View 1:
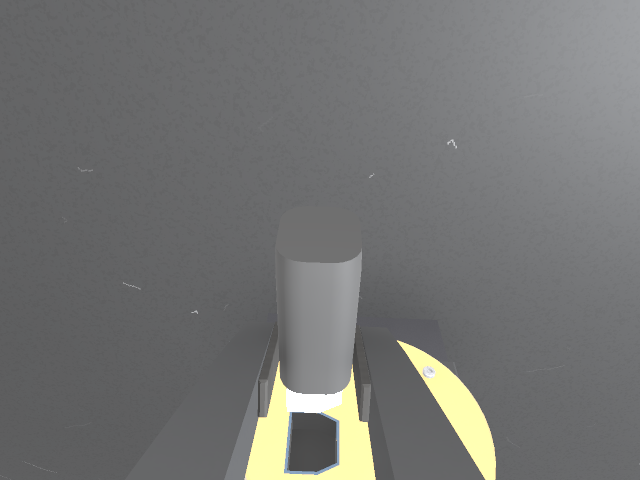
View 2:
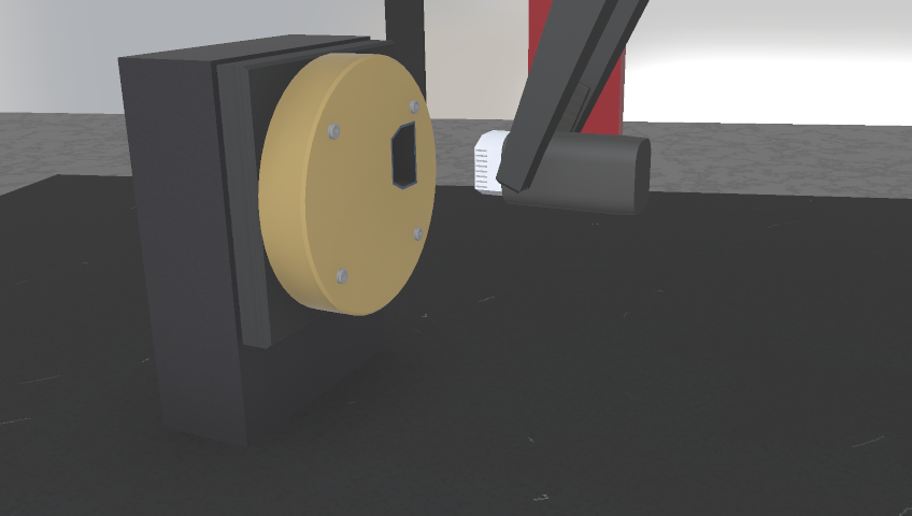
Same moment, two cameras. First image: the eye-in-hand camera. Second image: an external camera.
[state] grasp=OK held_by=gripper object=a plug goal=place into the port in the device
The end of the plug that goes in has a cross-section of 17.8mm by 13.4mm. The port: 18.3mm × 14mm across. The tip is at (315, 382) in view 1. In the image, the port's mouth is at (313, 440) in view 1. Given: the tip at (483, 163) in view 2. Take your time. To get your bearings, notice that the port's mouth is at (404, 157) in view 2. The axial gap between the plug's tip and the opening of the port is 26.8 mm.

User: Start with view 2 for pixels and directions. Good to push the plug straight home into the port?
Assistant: Yes. It's lined up and straight, so push it straight in.
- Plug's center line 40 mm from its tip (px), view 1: (318, 262)
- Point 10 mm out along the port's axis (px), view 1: (314, 420)
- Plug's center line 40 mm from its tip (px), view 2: (615, 174)
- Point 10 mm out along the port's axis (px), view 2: (433, 159)
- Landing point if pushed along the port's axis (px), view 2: (404, 157)
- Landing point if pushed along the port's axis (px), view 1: (313, 440)
